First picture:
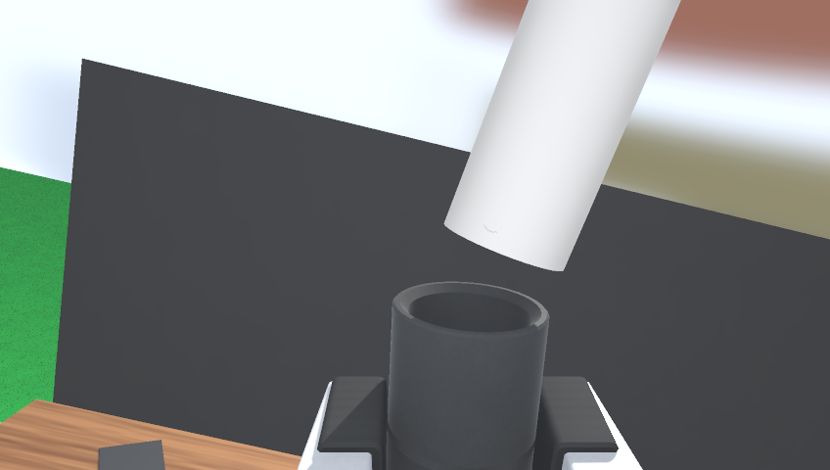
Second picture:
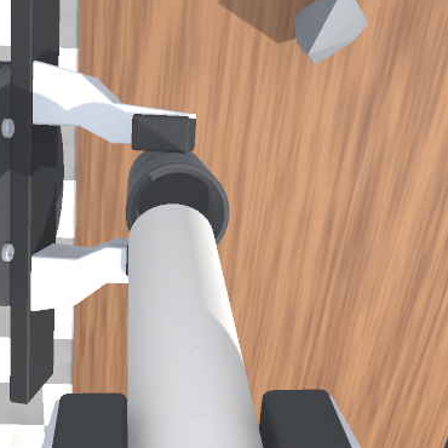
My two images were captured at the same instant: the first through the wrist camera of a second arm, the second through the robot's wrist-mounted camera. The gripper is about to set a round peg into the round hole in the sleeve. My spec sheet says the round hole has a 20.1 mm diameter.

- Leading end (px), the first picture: (502, 245)
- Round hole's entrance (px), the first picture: (469, 304)
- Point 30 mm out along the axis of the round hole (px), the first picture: (484, 115)
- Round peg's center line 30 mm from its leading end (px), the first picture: (580, 52)
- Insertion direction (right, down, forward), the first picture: [-0.05, 0.98, 0.21]
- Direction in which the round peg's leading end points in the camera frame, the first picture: [-0.34, 0.92, 0.18]
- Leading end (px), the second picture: (171, 241)
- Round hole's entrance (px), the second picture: (177, 214)
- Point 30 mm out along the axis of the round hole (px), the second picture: (188, 247)
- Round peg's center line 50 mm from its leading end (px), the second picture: (190, 412)
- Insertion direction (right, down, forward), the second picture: [-0.02, -0.25, 0.97]
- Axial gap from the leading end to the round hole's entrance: 11 mm
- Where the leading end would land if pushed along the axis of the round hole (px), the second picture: (168, 230)
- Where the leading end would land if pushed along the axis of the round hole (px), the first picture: (496, 309)

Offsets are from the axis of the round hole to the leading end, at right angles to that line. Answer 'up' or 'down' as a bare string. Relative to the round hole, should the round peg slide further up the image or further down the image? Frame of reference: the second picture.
up

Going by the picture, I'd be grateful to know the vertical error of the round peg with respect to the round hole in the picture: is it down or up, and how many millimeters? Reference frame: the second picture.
Down, 4 mm

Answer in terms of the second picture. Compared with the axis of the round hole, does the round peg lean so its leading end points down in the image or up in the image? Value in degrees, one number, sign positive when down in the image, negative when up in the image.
-17.1

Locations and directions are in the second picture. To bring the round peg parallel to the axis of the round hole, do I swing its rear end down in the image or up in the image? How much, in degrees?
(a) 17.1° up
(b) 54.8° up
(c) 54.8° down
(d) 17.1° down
a

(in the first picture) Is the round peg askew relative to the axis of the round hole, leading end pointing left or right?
Left

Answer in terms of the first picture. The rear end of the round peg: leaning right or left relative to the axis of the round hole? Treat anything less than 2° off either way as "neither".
Right
